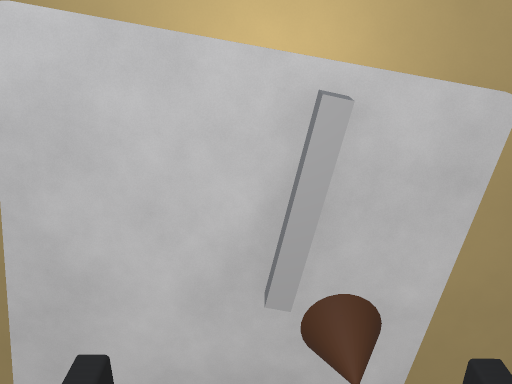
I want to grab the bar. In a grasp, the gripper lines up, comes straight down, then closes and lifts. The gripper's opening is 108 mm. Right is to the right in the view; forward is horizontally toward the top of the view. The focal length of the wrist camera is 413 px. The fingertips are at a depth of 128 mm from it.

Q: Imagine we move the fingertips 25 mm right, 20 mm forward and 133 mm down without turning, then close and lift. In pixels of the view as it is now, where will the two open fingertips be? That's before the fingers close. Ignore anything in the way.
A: (224, 172) and (408, 173)

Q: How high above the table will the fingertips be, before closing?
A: 13 mm

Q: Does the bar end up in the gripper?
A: Yes.
